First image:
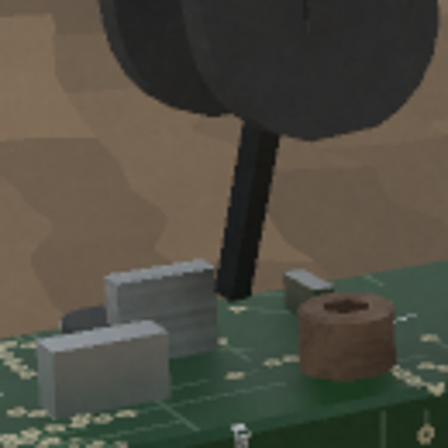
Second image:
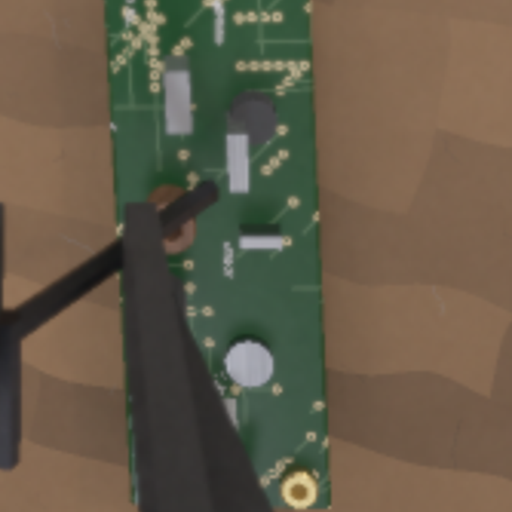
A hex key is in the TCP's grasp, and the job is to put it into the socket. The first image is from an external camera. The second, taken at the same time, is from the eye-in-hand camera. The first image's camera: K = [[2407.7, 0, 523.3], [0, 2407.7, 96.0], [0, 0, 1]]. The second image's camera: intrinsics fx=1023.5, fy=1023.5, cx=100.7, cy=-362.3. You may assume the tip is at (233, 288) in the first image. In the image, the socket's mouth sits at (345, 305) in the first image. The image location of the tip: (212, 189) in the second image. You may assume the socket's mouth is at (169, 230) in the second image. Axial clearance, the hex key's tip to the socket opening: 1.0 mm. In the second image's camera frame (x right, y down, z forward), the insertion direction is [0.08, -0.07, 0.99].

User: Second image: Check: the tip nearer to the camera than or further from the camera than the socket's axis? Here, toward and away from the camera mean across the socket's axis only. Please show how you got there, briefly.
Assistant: The second image: tip at (212, 189), socket at (169, 230)
The first image: tip at (233, 288), socket at (345, 305)
Let g be the gap along the axis, d the offset away from the second image's camera, and s the offset to the right in the second image
s ≈ 6.9 mm
In the second image it looks -6.0 mm out along the axis: 0.56 g + 0.83 d - 0.03 s = -6.0
In the first image it looks 1.9 mm out along the axis: 0.96 g + 0.12 d + 0.27 s = 1.9
Solving: g = 1.0 mm, d = -7.7 mm
Answer: Nearer

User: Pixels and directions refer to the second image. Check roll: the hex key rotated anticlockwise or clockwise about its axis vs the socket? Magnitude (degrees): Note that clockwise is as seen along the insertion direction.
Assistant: Can't tell exactly from this view: probably between 14° clockwise and 18° anticlockwise. I'd look again from closer, or from another side.

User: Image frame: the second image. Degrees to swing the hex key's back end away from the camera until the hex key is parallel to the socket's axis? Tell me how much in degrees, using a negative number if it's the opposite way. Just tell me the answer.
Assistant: +6

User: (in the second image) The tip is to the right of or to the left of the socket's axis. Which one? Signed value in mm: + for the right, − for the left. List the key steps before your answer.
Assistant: Tip at (212, 189), socket at (169, 230)
Gap along the axis ≈ 1.0 mm
Pushed straight in, it lands at (211, 186)
Its miss has a component of 42.4 px to the right
Scale that way ≈ 6.17 px/mm
Offset = 42.4 / 6.17 = 6.9 mm
Answer: +6.9

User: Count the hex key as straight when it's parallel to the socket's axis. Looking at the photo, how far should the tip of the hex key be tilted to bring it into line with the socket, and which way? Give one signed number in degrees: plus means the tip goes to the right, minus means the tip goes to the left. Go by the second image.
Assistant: -36°

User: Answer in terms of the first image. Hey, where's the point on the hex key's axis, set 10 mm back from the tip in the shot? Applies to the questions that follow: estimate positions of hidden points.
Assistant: (246, 215)

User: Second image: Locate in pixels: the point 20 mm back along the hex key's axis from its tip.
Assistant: (135, 243)

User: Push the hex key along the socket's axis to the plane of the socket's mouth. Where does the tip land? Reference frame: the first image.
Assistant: (233, 298)
